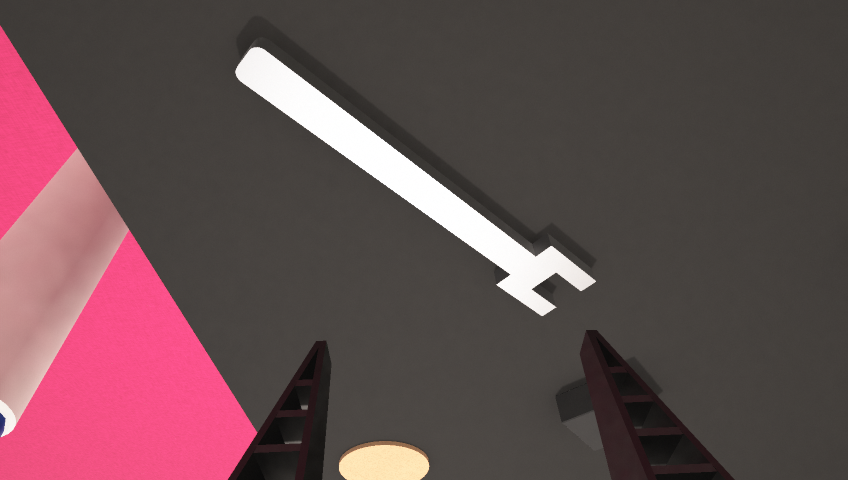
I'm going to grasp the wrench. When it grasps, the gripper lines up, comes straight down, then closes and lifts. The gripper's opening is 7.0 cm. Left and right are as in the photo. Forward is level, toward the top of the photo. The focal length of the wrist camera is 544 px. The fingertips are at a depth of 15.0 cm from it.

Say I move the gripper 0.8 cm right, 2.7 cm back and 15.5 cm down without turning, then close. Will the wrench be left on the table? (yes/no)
yes

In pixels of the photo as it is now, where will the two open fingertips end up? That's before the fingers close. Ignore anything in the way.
(379, 143) and (512, 139)

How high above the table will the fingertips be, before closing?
0.7 cm
